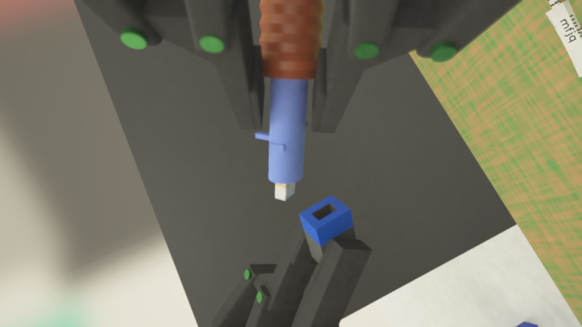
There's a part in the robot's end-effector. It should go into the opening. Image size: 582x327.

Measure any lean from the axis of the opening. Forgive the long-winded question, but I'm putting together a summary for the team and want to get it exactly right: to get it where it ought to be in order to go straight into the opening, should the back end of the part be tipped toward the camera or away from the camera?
Toward
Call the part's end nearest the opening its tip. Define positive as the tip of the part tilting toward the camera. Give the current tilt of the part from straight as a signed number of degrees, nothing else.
10
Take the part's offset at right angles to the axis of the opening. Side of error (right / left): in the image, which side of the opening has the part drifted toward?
Left
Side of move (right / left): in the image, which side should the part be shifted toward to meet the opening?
Right
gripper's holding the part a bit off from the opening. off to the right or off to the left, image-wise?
to the left
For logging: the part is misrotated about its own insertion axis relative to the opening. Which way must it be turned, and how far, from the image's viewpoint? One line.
clockwise 35 degrees
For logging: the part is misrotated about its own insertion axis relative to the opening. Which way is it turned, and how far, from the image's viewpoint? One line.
counterclockwise 35 degrees
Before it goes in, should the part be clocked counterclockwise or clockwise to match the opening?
clockwise
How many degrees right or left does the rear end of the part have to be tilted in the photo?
17° left.
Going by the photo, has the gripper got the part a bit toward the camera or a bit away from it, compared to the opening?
A bit toward the camera, 1.2 mm.
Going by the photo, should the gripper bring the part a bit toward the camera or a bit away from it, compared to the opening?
A bit away from the camera, 1.2 mm.
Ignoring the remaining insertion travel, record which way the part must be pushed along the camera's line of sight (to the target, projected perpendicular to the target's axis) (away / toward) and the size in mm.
Away, 1.2 mm
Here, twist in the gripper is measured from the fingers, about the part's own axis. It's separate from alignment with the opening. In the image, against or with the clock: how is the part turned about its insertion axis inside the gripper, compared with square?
with the clock
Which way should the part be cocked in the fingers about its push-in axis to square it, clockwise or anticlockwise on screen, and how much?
anticlockwise, 27°
